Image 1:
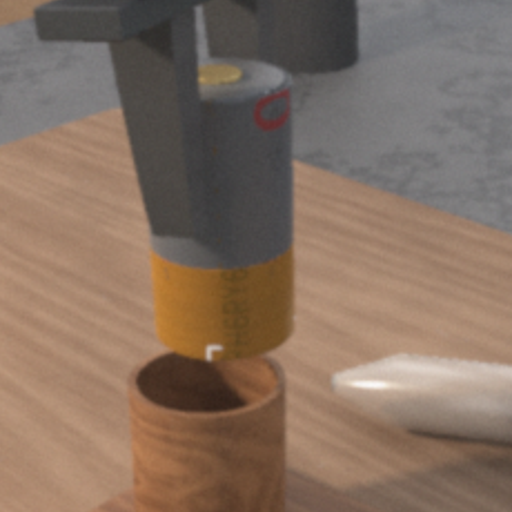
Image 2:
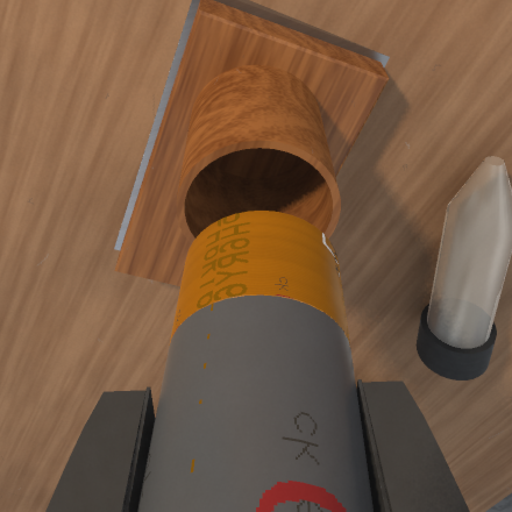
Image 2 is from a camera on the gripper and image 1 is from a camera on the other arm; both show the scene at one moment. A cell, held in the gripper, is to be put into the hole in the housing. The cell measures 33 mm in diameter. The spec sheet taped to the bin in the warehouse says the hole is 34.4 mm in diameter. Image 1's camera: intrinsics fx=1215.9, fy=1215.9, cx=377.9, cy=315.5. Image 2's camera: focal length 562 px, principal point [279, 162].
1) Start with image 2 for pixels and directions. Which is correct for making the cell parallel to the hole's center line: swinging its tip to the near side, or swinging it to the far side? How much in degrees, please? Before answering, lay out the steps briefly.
Tip at [262, 270]
30 mm back along its center line: [259, 393]
If it were straight, that would be at [266, 393]
The difference has a component of 0.6 px to the near side
At about 3.59 px/mm, that's 0.6 / 3.59 = 0.2 mm
Its tail end leans asin(0.2 / 30) = 0° that way
=> 0°
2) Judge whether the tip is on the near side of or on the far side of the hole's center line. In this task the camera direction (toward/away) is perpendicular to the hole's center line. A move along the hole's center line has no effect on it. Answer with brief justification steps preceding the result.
Image 2: tip at [262, 270], hole at [259, 211]
Image 1: tip at [225, 327], hole at [207, 378]
Let g be the gap along the axis, d the offset away from image 2's camera, and s the offset to the right in image 2
s ≈ 0.3 mm
In image 2 it looks 12.7 mm out along the axis: 0.62 g + 0.79 d = 12.7
In image 1 it looks 11.9 mm out along the axis: 0.88 g - 0.17 d + 0.44 s = 11.9
Solving: g = 14.3 mm, d = 4.8 mm
=> Far side
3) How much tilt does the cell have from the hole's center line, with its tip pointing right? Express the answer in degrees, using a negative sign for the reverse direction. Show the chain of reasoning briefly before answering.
Tip at [262, 270]
30 mm back along its center line: [259, 393]
If it were straight, that would be at [266, 393]
The difference has a component of 7.5 px left
At about 5.86 px/mm, that's 7.5 / 5.86 = 1.3 mm
Its tail end leans asin(1.3 / 30) = 2° that way, so its tip points right
=> 2
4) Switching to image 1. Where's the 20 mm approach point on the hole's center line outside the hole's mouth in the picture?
[205, 303]
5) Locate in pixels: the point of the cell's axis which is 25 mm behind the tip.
[221, 231]
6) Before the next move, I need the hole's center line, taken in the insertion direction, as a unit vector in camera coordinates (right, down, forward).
[-0.04, 0.90, 0.43]
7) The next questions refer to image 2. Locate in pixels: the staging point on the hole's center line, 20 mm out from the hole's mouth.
[261, 272]
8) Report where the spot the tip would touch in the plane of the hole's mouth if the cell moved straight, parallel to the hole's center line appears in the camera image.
[260, 227]
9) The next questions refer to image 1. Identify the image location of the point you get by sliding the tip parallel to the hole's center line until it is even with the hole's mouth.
[226, 380]
